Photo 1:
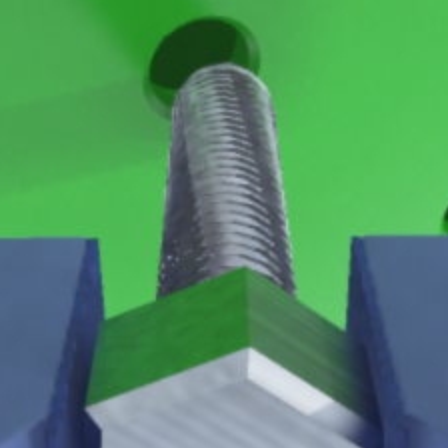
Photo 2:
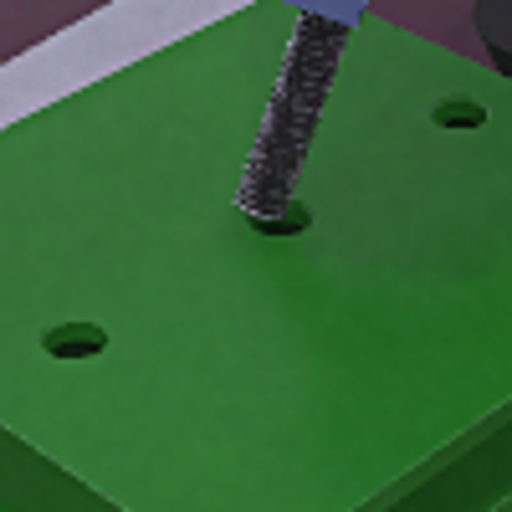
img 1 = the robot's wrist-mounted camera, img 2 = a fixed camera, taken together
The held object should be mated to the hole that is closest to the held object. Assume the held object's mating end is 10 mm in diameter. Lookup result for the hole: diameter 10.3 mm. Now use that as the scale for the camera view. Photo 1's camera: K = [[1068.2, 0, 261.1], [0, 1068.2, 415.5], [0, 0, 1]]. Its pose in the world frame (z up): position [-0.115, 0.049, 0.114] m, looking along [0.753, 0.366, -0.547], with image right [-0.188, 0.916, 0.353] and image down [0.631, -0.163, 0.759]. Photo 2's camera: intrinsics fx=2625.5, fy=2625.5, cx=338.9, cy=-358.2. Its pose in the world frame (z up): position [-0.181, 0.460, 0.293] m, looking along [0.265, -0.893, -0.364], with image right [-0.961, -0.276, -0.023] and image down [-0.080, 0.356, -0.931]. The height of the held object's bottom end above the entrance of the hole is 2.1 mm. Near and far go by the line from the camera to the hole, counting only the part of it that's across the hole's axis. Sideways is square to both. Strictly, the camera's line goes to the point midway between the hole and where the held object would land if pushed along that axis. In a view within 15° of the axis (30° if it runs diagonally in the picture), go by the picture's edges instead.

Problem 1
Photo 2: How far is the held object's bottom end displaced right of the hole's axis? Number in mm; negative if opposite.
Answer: -3.7

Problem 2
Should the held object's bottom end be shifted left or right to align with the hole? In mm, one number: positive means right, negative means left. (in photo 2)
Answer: 3.7

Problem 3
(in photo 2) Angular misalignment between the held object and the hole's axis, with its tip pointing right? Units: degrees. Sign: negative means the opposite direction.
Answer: -21

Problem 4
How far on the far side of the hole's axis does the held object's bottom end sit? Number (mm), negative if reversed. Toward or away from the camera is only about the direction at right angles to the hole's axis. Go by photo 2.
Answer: -0.9

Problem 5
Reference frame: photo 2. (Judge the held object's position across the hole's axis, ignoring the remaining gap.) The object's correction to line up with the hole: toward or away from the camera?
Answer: Away

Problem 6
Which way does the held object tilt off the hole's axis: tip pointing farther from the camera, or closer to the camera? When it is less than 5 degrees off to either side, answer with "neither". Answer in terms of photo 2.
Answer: closer

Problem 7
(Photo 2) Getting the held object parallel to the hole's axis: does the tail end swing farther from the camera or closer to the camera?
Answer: closer
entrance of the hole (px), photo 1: (202, 72)
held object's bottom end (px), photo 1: (223, 112)
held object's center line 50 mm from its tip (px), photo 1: (227, 400)
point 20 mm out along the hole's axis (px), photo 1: (277, 207)
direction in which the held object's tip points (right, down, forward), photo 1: [-0.03, -0.58, 0.82]
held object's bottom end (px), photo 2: (259, 210)
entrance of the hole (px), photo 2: (280, 216)
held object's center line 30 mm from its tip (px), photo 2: (314, 50)
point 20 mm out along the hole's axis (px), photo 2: (276, 118)
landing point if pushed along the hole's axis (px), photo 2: (259, 220)
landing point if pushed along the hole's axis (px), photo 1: (216, 99)
